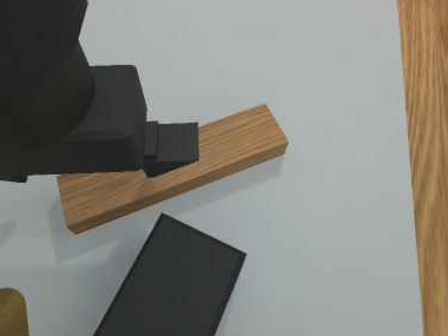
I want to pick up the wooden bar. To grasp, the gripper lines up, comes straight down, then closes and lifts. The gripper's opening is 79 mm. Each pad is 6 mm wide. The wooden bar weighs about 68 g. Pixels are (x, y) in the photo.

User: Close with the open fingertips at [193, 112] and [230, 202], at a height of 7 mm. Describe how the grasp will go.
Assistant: It's held firmly, and lifts cleanly.
